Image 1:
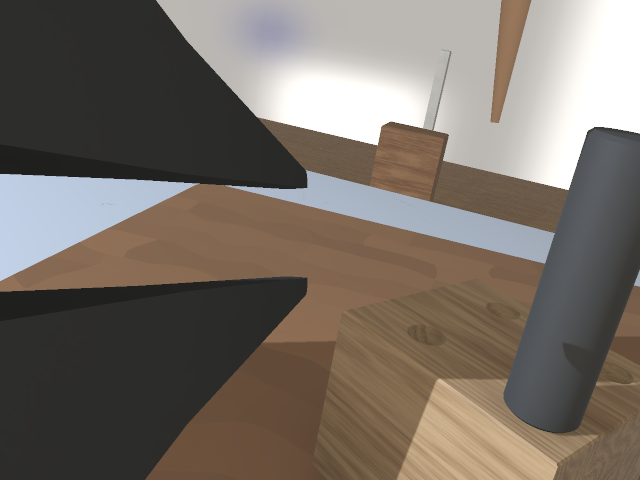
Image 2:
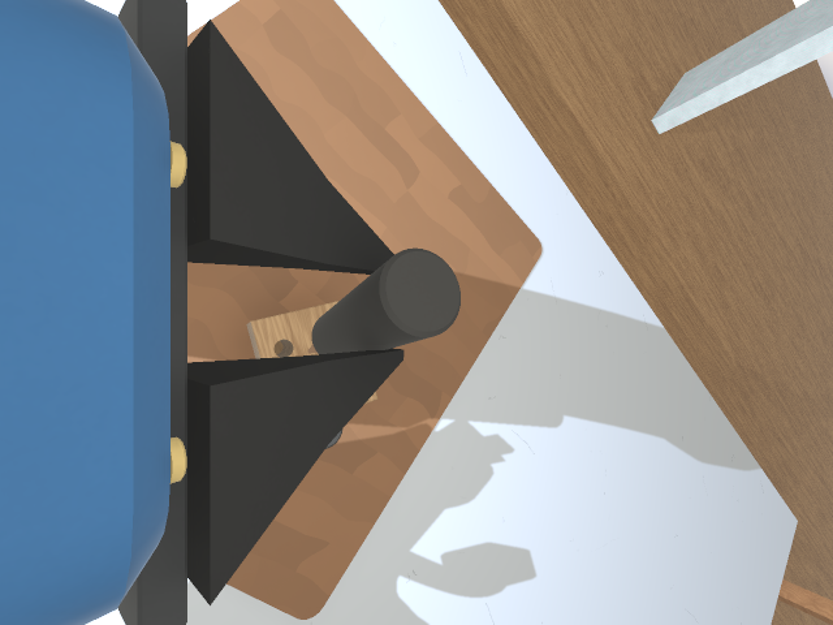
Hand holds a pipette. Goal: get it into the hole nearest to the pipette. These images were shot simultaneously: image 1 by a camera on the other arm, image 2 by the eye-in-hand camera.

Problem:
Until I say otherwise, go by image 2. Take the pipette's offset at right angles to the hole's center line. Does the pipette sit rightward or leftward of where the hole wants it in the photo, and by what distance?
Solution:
Rightward, 4.3 mm
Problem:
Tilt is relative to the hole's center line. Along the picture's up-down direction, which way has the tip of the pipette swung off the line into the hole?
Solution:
Downward
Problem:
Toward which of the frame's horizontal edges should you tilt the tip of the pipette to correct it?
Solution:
Toward the top edge
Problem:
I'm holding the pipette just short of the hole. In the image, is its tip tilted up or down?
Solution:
Down
